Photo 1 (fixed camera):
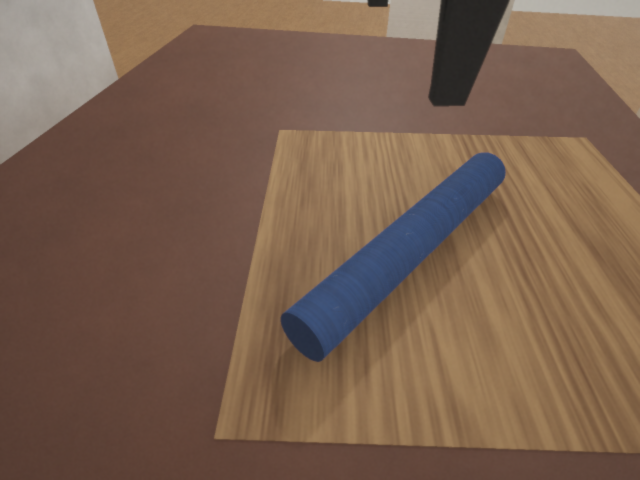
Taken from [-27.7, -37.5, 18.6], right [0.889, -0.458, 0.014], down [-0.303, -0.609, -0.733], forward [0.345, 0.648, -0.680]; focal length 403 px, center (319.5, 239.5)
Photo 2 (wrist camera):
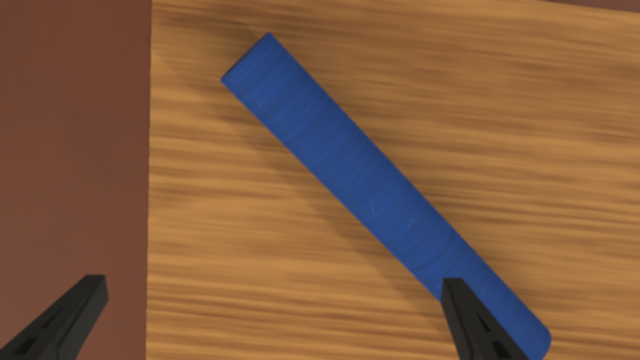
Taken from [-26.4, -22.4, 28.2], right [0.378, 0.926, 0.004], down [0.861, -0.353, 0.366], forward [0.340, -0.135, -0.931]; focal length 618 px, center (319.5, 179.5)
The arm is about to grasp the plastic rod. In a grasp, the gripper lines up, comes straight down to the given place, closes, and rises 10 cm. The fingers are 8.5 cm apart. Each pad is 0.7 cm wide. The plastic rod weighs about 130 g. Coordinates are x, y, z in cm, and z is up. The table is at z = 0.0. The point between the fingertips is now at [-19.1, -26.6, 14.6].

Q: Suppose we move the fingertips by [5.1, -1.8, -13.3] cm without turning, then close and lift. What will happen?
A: A finger hits the plastic rod on the way in.
